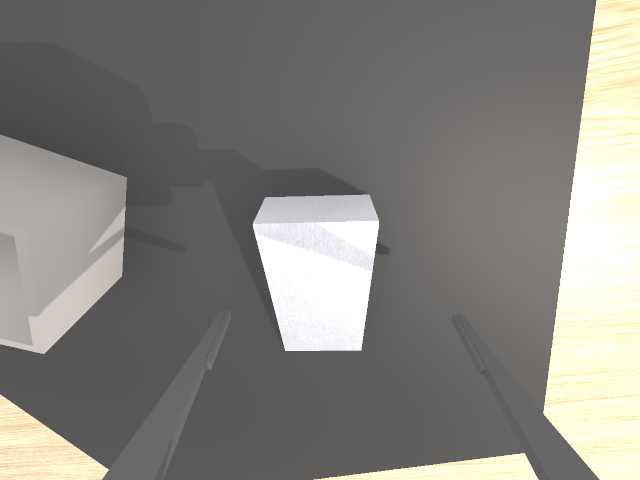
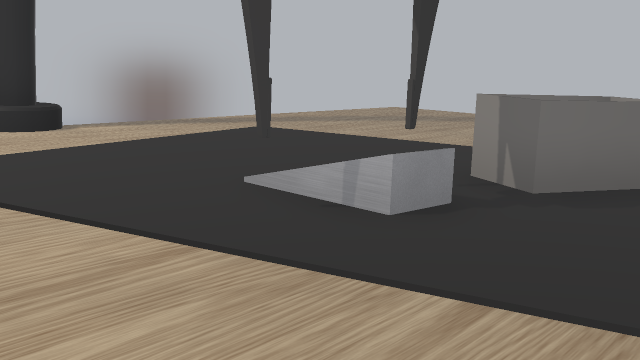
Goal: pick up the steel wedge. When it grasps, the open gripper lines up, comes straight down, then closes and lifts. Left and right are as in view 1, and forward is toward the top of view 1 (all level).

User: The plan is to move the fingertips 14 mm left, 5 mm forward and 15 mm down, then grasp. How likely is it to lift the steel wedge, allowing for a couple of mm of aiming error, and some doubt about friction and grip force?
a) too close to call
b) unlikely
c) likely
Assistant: a

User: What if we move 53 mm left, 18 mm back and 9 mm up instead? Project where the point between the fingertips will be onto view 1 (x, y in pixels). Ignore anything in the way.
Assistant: (233, 354)

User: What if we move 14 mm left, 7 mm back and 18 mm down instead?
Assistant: (314, 300)

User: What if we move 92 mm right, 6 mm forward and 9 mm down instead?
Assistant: (522, 295)

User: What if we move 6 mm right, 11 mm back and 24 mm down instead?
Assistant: (348, 300)

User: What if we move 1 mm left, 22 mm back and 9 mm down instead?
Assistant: (336, 332)

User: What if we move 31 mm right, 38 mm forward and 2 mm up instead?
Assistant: (417, 253)
